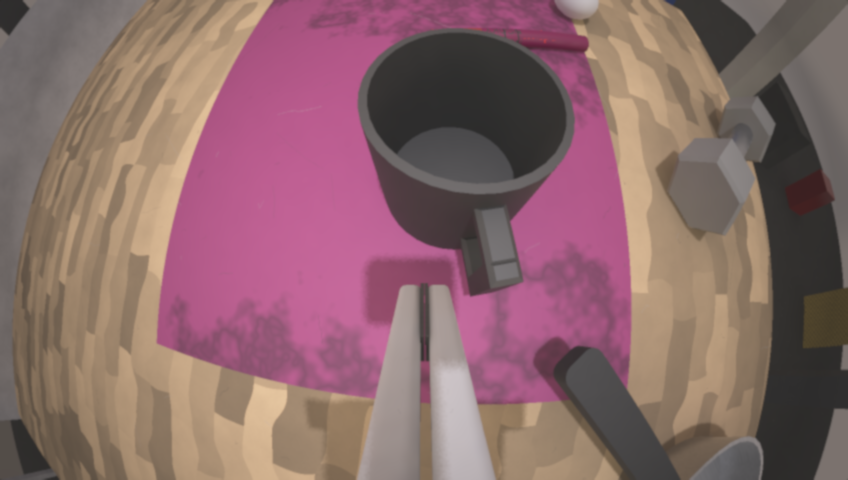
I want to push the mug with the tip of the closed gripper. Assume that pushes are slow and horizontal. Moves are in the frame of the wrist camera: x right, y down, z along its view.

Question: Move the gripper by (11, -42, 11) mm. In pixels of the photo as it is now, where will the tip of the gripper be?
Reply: (453, 181)

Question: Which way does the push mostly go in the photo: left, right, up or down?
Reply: up

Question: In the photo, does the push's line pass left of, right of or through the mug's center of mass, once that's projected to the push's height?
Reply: Through it

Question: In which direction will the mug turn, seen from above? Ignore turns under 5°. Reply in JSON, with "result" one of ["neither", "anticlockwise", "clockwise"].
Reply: {"result": "neither"}

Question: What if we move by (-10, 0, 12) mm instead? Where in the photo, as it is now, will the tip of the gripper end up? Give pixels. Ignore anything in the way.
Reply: (397, 290)

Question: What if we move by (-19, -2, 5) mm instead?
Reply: (373, 285)

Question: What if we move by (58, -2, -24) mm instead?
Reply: (611, 296)

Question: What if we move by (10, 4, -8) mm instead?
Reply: (454, 311)
